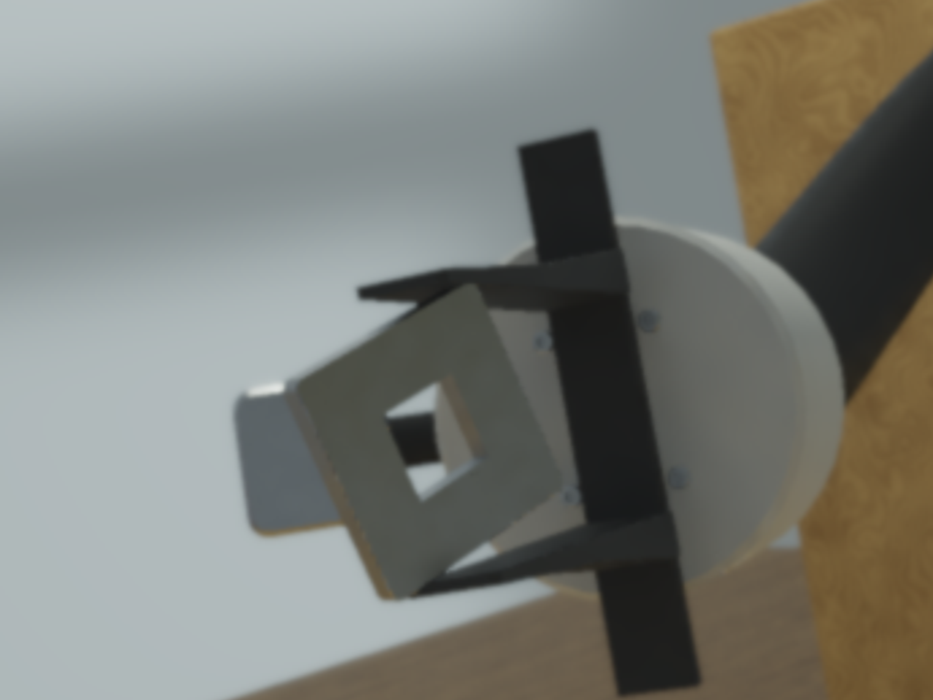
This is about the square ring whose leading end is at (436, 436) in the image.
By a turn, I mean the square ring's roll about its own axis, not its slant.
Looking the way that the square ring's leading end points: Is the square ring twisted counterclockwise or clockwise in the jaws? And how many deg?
Clockwise, 19°
